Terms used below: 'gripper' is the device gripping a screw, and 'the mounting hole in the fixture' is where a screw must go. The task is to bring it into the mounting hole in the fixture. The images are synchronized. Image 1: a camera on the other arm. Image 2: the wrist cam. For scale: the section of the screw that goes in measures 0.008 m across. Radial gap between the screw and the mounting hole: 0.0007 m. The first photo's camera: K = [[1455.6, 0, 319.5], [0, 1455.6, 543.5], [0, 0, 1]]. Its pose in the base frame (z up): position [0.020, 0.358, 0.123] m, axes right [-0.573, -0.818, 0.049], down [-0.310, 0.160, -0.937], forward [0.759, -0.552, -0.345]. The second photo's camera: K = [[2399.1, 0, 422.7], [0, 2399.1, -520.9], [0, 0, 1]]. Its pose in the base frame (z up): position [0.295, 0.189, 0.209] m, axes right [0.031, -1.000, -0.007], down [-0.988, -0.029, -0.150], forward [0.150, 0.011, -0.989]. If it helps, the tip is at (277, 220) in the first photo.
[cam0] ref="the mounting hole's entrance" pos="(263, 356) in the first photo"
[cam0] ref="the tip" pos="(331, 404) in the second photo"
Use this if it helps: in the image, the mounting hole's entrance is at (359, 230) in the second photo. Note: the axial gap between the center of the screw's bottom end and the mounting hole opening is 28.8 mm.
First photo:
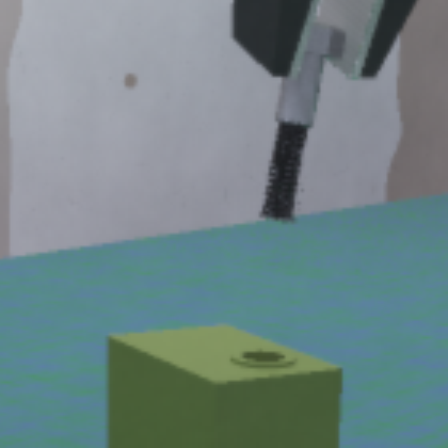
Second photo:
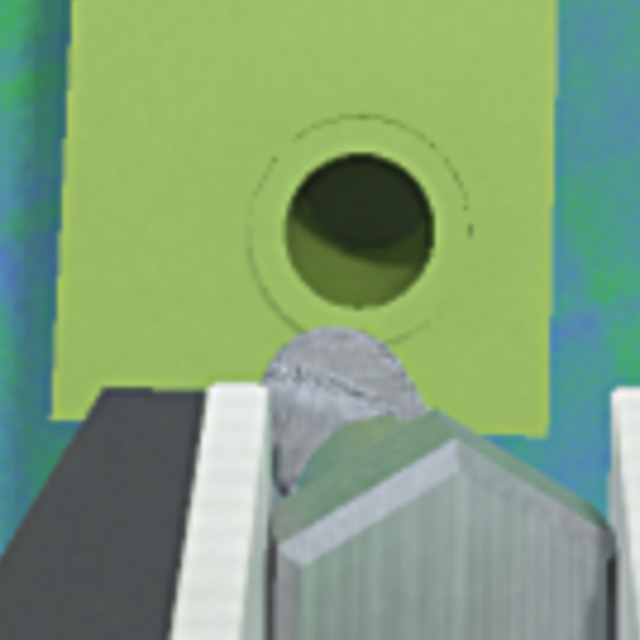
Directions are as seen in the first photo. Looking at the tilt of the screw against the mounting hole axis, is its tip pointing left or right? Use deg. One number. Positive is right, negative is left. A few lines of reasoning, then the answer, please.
Tip at (277, 220)
30 mm back along its center line: (303, 65)
If it were straight, that would be at (283, 63)
The difference has a component of 20.2 px right
At about 5.13 px/mm, that's 20.2 / 5.13 = 3.9 mm
Its tail end leans asin(3.9 / 30) = 7° that way, so its tip points left
Answer: -7
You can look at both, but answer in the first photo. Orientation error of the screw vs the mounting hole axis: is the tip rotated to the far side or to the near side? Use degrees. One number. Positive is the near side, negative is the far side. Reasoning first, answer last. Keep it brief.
If it were straight, the screw would be seen about 82° from end-on
It's seen about 87° from end-on
Its tail end leans 87 - 82 = 5° to the far side, so its tip points to the near side
Answer: 5
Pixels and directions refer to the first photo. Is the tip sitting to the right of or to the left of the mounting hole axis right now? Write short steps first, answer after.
Tip at (277, 220), mounting hole at (263, 356)
Gap along the axis ≈ 28.8 mm
Pushed straight in, it lands at (272, 360)
Its miss has a component of 9.4 px right
Scale that way ≈ 4.79 px/mm
Offset = 9.4 / 4.79 = 2.0 mm
Answer: right
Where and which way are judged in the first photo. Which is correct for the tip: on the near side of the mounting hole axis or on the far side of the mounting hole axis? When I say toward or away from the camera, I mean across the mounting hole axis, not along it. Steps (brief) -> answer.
Tip at (277, 220), mounting hole at (263, 356)
Gap along the axis ≈ 28.8 mm
Pushed straight in, it lands at (272, 360)
Its miss has a component of 3.9 px to the near side
Scale that way ≈ 1.09 px/mm
Offset = 3.9 / 1.09 = 3.6 mm
Answer: near side
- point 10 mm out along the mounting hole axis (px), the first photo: (264, 309)
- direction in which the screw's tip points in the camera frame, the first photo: [-0.18, 0.95, 0.26]
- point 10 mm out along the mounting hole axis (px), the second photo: (354, 257)
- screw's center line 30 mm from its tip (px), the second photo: (419, 589)
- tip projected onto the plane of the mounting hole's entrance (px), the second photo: (352, 297)
